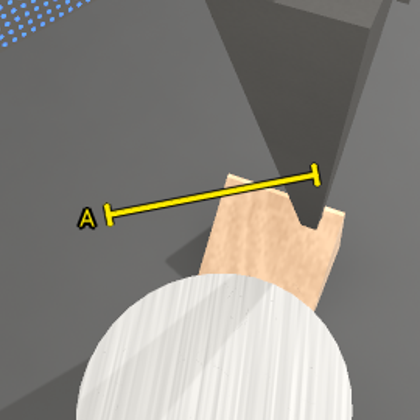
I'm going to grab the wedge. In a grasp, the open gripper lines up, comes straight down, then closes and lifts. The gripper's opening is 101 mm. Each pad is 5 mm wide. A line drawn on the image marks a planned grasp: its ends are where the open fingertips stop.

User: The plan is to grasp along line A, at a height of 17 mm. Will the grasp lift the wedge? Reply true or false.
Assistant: false
